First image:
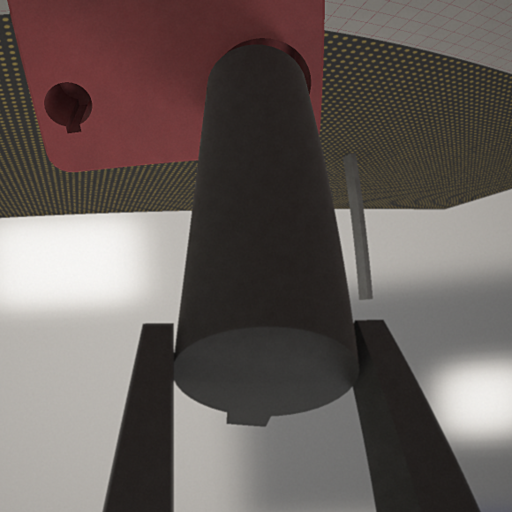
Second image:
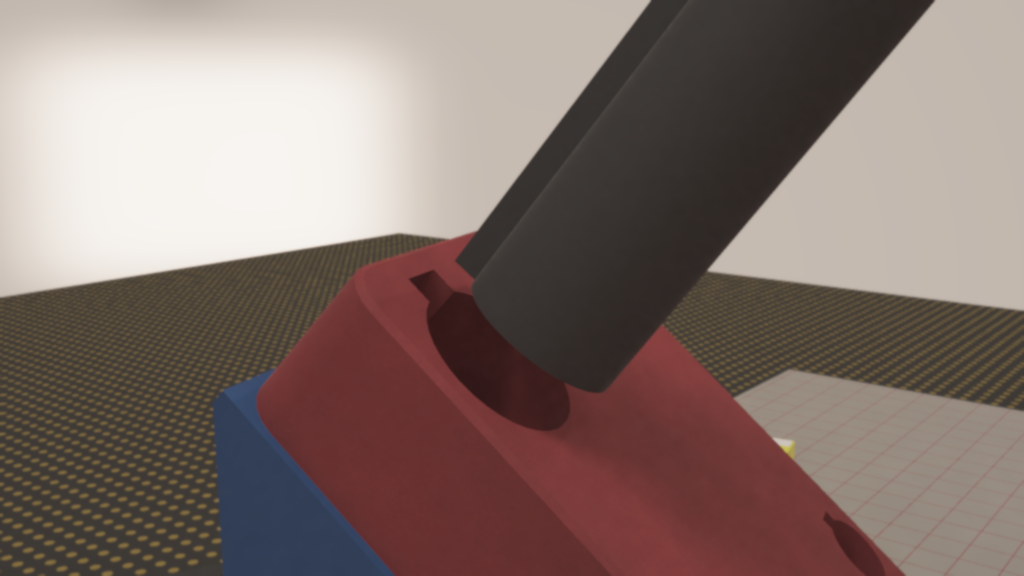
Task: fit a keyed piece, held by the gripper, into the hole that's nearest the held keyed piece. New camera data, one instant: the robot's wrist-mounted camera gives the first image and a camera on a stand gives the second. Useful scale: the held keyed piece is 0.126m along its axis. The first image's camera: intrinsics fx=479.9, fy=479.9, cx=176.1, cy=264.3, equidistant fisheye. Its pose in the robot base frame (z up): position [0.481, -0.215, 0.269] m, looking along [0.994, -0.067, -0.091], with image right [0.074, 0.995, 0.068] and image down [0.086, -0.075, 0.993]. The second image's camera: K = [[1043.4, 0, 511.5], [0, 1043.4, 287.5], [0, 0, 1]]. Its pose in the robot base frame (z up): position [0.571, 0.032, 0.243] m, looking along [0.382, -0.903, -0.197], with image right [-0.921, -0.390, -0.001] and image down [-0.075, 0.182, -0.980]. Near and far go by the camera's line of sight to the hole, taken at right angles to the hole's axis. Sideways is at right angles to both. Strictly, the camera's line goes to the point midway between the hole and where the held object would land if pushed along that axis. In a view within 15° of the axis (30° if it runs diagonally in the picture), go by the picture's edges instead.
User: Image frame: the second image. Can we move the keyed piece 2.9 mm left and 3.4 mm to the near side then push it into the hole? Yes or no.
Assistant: No. Swing the keyed piece's back end 5° right and 7° to the near side, pivoting on its tip. Twist it 8° counterclockwise, as seen from its back end. Then make that move, and guide it straight in.
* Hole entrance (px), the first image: [262, 85]
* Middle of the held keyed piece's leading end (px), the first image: [256, 89]
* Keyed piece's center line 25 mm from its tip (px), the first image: [258, 121]
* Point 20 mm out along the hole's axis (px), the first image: [270, 104]
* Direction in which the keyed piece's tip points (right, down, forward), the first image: [0.10, -0.75, 0.66]
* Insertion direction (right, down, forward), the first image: [0.00, -0.68, 0.74]
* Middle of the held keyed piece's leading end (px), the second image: [540, 334]
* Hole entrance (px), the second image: [500, 358]
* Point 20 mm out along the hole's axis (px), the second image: [554, 301]
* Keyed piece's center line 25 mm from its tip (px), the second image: [606, 252]
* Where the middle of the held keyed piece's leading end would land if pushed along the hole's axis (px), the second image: [513, 362]
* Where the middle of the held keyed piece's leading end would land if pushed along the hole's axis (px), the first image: [253, 80]
